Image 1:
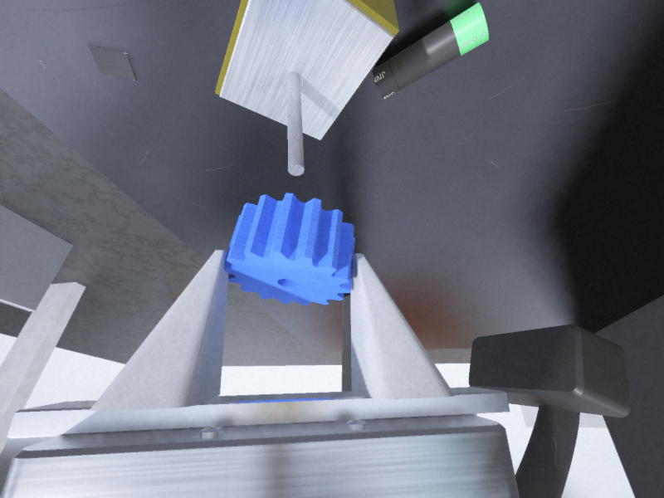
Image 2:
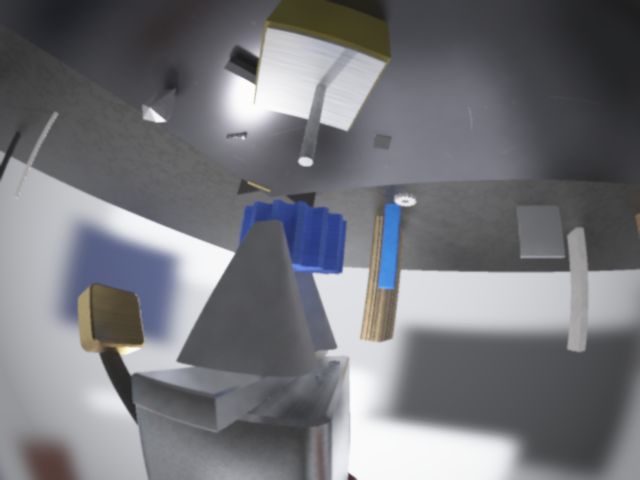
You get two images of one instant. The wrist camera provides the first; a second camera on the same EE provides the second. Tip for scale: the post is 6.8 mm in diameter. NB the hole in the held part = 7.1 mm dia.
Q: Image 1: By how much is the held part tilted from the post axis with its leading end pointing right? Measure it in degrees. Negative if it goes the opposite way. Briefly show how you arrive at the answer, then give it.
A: Leading end at (297, 231)
20 mm back along its center line: (288, 279)
If it were straight, that would be at (298, 280)
The difference has a component of 10.7 px left
At about 2.92 px/mm, that's 10.7 / 2.92 = 3.7 mm
Its back end leans asin(3.7 / 20) = 11° that way, so its leading end points right
Answer: 11

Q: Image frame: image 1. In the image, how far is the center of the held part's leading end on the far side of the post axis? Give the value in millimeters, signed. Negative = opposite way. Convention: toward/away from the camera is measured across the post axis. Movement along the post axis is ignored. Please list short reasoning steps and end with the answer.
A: Image 1: leading end at (297, 231), post at (296, 170)
Image 2: leading end at (295, 218), post at (305, 161)
Let g be the gap along the axis, d the offset away from image 1's camera, and s the offset to the right in image 1
s ≈ 0.0 mm
In image 1 it looks 22.4 mm out along the axis: 0.73 g + 0.68 d = 22.4
In image 2 it looks 24.0 mm out along the axis: 0.78 g - 0.22 d - 0.59 s = 24.0
Solving: g = 30.7 mm, d = -0.1 mm
Answer: -0.1

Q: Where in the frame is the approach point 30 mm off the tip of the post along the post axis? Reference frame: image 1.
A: (297, 229)

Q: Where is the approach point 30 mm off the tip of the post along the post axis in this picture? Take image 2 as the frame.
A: (295, 216)

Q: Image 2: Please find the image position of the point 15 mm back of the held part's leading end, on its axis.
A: (290, 252)

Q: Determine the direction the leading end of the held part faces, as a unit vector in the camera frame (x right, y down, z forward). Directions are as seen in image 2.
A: [0.10, -0.98, 0.20]

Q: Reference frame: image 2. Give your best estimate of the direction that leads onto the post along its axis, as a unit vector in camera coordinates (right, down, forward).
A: [0.12, -0.92, 0.37]

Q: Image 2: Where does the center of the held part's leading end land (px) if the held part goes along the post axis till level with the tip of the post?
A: (305, 161)

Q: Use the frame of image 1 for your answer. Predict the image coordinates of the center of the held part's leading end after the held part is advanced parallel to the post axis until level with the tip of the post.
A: (296, 170)
